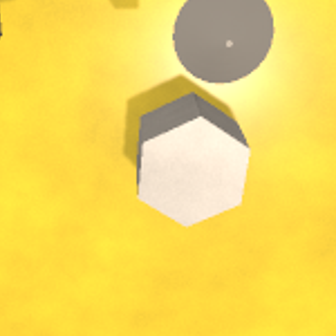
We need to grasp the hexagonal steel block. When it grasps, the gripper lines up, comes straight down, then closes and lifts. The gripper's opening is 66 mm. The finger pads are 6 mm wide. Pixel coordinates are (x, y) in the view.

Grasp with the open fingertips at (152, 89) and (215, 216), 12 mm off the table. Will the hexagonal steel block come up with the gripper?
Yes
